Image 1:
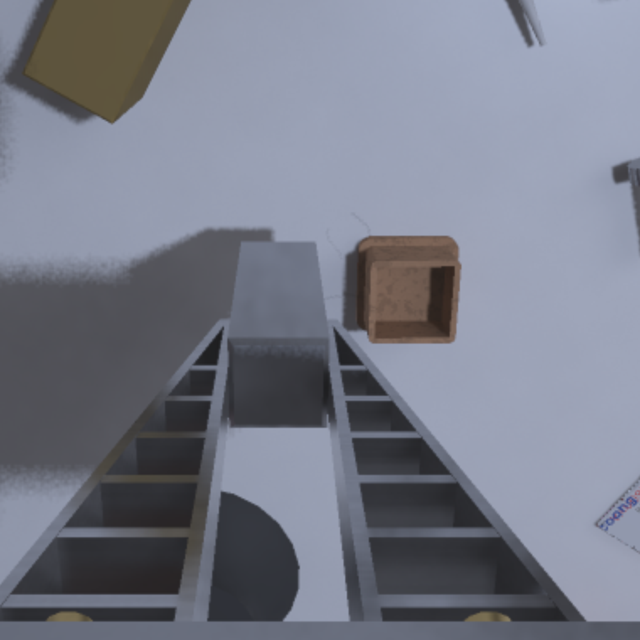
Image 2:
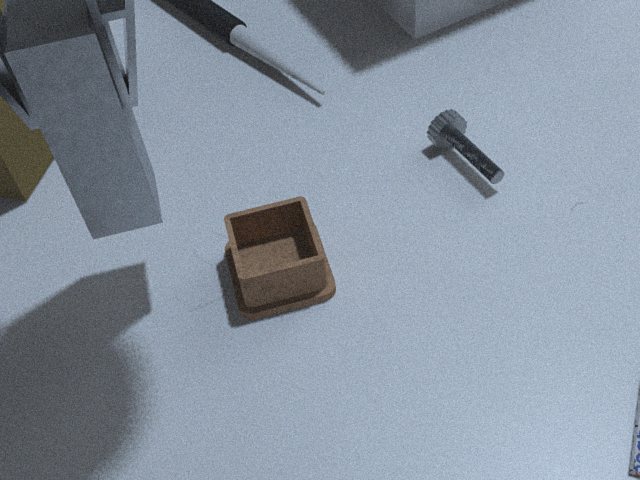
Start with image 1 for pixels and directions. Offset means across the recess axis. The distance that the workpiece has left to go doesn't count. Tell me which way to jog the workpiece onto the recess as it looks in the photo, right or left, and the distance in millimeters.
Right, 32 millimeters

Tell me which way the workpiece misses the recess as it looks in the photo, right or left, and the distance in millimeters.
Left, 32 millimeters

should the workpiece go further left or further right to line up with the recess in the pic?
further right

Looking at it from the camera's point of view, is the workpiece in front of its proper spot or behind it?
front

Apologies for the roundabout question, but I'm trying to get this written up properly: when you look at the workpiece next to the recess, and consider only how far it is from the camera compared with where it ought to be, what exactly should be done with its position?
Move it farther from the camera

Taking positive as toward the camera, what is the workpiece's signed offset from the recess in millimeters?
+19 mm
